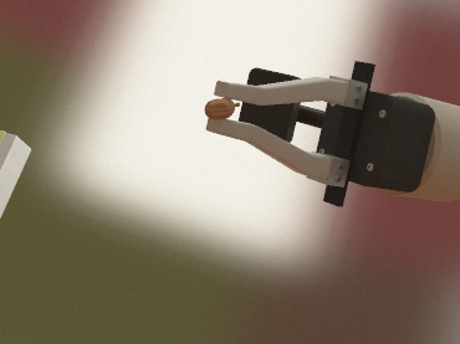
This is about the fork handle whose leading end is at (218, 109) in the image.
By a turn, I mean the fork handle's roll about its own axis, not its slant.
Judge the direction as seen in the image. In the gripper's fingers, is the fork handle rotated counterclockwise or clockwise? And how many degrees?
18.3° counterclockwise
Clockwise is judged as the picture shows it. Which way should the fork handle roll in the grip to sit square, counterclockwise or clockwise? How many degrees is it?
18.3° clockwise
